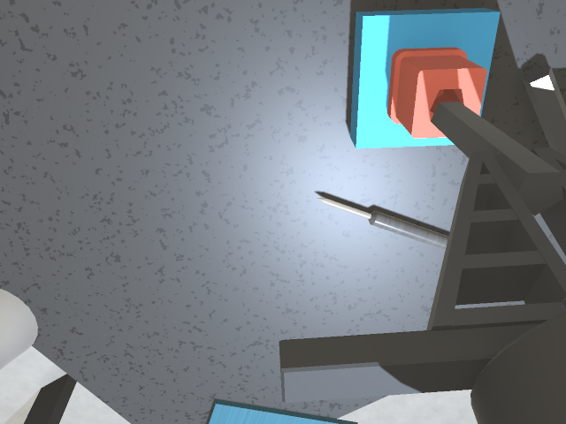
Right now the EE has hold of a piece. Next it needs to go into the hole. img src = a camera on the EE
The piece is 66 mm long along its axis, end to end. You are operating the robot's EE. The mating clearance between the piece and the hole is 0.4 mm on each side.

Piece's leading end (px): (447, 115)
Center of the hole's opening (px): (448, 104)
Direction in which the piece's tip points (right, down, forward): [-0.01, -0.45, 0.89]
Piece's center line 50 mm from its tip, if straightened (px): (515, 174)
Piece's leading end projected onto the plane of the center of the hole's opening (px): (446, 115)
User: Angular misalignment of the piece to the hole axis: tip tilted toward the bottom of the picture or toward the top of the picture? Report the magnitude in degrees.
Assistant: Down, 2 deg
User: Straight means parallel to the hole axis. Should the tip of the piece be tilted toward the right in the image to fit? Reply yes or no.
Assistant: no
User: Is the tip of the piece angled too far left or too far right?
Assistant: Too far right
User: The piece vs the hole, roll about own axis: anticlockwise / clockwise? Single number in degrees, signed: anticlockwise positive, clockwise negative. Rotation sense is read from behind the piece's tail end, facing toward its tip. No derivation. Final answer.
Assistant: +1
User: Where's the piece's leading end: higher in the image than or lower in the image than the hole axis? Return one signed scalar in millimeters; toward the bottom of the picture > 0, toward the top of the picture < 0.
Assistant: +4
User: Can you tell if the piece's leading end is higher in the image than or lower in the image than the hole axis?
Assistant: Lower
